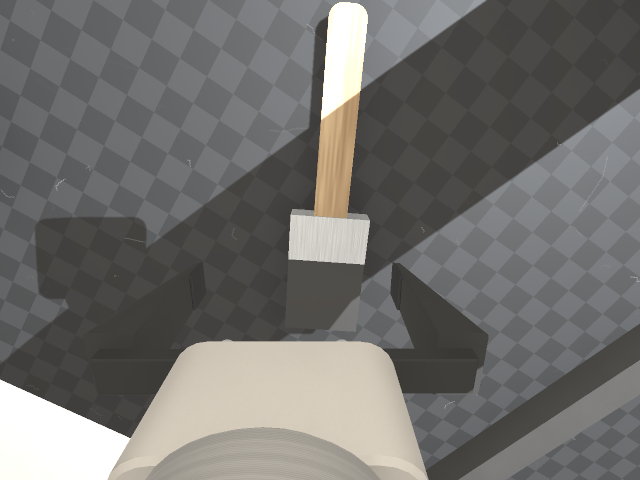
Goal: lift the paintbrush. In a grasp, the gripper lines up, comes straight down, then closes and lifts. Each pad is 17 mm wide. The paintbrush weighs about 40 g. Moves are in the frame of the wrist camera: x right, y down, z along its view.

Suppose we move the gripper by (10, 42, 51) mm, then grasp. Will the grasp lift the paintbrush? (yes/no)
no
